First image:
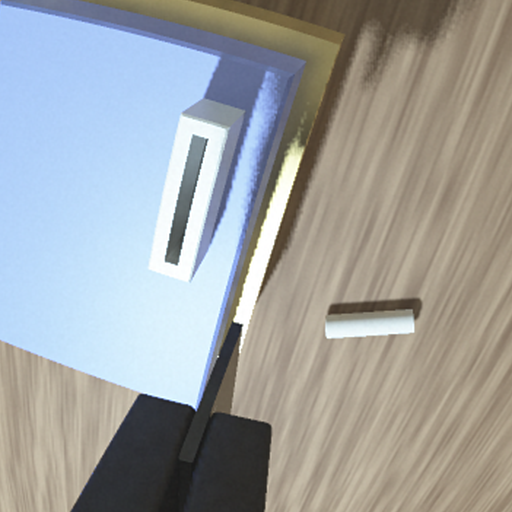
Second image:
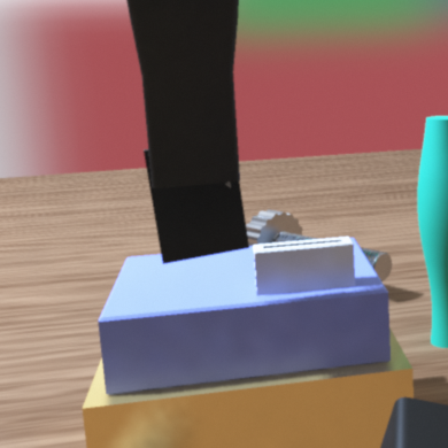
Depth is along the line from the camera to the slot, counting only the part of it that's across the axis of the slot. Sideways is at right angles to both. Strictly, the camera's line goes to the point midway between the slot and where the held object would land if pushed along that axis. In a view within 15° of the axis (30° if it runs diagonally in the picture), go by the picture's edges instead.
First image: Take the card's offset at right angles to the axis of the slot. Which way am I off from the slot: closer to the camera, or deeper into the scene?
Deeper into the scene.
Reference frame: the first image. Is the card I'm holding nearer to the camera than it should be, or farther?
It's farther than it should be.
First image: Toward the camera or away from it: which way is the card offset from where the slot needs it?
Away
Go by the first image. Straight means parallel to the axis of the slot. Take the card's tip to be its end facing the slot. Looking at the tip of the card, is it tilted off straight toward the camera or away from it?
Toward
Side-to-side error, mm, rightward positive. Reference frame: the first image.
20.9 mm
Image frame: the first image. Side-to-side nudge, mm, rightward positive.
-20.9 mm
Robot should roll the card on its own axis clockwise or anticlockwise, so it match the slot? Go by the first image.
clockwise
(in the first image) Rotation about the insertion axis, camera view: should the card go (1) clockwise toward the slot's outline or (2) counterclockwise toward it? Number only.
1
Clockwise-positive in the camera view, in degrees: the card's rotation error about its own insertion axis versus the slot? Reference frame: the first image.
-6°
